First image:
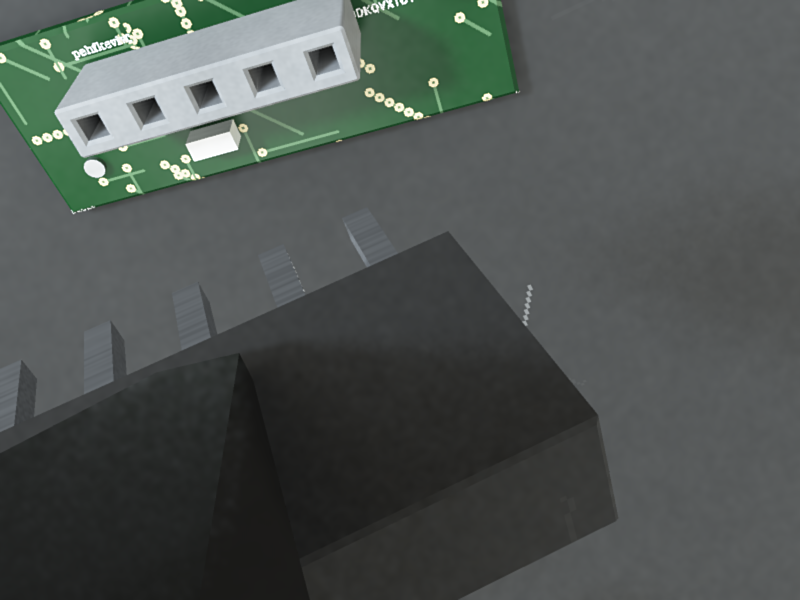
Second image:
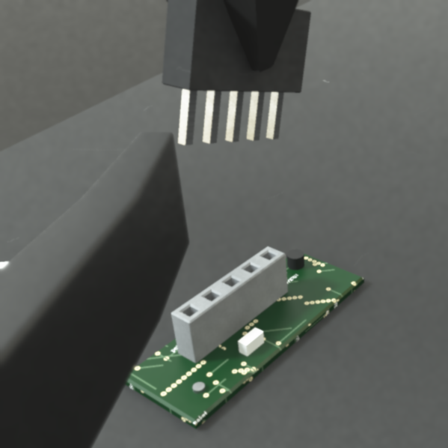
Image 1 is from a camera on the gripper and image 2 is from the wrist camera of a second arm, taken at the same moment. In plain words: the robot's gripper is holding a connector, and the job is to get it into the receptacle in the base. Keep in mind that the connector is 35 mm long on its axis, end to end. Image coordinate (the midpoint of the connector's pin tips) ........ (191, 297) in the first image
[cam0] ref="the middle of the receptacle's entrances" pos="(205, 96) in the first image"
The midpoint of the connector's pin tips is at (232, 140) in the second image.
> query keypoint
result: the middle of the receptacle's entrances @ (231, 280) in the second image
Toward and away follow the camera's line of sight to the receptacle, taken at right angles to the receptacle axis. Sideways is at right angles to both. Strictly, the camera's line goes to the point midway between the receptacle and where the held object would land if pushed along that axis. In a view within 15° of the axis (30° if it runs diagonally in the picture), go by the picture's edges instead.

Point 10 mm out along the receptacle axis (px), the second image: (228, 251)
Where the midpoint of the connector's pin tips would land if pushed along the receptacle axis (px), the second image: (245, 271)

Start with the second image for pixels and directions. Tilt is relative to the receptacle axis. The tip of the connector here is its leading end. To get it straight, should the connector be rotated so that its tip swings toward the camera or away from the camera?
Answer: Away from the camera

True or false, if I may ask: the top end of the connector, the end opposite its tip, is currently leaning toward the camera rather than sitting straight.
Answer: False
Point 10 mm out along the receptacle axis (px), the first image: (192, 134)
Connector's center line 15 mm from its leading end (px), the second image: (238, 82)
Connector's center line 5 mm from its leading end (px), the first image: (197, 329)

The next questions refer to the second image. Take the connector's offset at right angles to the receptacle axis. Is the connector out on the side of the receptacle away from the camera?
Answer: Yes

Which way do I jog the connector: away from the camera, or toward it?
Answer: toward
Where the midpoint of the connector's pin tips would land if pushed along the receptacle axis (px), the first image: (246, 87)

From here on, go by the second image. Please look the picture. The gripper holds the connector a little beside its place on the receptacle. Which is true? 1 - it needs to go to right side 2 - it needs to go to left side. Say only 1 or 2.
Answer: 2

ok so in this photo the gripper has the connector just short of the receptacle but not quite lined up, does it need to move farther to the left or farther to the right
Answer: farther to the left
